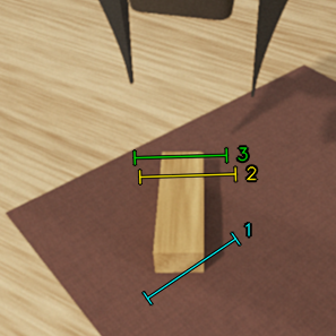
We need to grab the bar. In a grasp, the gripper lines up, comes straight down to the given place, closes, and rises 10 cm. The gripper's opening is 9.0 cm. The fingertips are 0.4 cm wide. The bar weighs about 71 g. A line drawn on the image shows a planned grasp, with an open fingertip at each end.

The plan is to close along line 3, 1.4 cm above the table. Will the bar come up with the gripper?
No.
